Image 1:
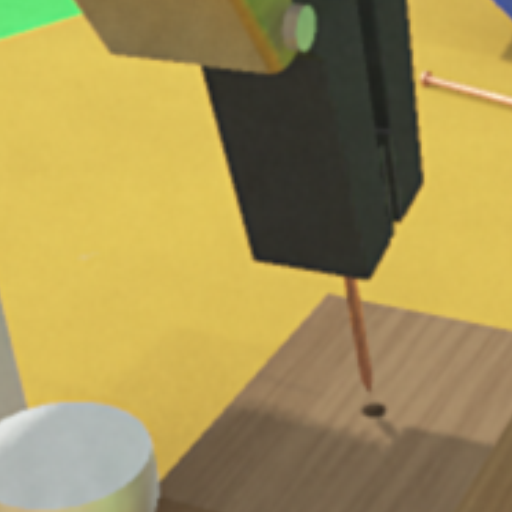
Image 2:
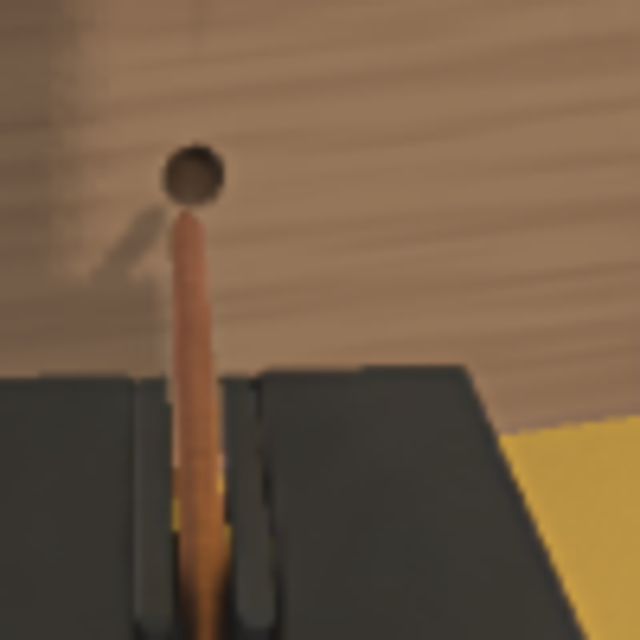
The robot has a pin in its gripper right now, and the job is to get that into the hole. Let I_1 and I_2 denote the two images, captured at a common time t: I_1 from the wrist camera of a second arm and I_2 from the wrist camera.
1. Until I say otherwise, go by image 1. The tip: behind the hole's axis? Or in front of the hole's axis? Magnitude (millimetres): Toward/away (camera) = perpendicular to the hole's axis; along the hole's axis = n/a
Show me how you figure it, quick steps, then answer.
Image 1: tip at (369, 392), hole at (374, 409)
Image 2: tip at (186, 209), hole at (194, 177)
Let g be the gap along the axis, d the offset away from image 1's camera, and s the offset to the right in image 1
s ≈ -0.7 mm
In image 1 it looks 2.6 mm out along the axis: 0.82 g + 0.57 d = 2.6
In image 2 it looks -1.3 mm across the axis (right is positive): 0.99 d - 0.1 s = -1.3
Solving: g = 4.1 mm, d = -1.4 mm
=> in front, 1.4 mm
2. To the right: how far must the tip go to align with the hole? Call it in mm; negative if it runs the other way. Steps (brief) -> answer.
Tip at (369, 392), hole at (374, 409)
Gap along the axis ≈ 4.1 mm
Pushed straight in, it lands at (369, 415)
Its miss has a component of 4.6 px to the left
Scale that way ≈ 6.77 px/mm
Offset = 4.6 / 6.77 = 0.7 mm
=> 0.7
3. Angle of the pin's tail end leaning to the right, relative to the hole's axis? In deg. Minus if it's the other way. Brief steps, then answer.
Tip at (369, 392)
20 mm back along its center line: (352, 292)
If it were straight, that would be at (367, 273)
The difference has a component of 14.8 px to the left
At about 7.24 px/mm, that's 14.8 / 7.24 = 2.0 mm
Its tail end leans asin(2.0 / 20) = 6° that way, so its tip points to the right
=> -6
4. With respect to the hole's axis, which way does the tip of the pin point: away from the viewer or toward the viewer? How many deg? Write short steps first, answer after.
Tip at (369, 392)
20 mm back along its center line: (352, 292)
If it were straight, that would be at (367, 273)
The difference has a component of 15.2 px toward the viewer
At about 3.56 px/mm, that's 15.2 / 3.56 = 4.3 mm
Its tail end leans asin(4.3 / 20) = 12° that way, so its tip points away from the viewer
=> away, 12°
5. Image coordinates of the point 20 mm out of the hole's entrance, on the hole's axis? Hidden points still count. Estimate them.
(372, 293)
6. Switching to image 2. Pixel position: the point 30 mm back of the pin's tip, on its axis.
(201, 525)
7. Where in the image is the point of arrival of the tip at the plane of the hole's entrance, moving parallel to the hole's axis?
(168, 179)
